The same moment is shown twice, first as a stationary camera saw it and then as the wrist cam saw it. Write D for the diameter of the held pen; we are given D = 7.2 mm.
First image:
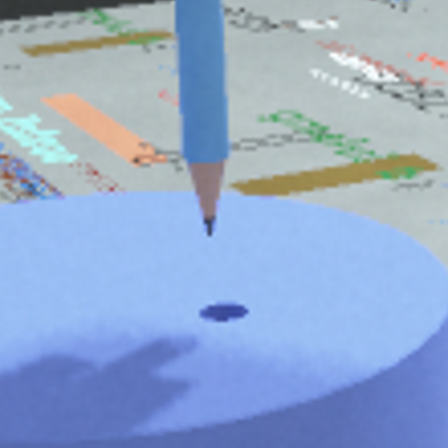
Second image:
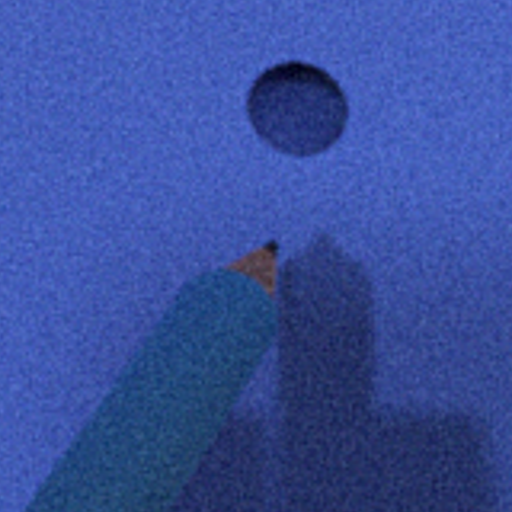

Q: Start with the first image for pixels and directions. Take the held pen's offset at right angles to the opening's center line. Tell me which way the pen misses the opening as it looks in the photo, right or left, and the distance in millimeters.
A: Left, 1.5 millimeters
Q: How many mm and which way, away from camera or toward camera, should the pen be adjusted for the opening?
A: 5.1 mm away from the camera.
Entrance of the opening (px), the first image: [223, 312]
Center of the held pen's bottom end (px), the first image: [210, 234]
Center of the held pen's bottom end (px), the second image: [273, 244]
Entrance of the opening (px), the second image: [297, 109]
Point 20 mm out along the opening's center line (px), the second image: [223, 211]
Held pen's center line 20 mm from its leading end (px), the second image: [192, 367]
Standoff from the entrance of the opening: 14.3 mm
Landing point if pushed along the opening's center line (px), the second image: [323, 169]
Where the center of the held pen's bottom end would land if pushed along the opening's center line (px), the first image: [214, 324]
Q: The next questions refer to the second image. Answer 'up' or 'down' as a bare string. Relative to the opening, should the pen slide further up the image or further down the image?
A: up
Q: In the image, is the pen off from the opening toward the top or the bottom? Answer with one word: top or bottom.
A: bottom
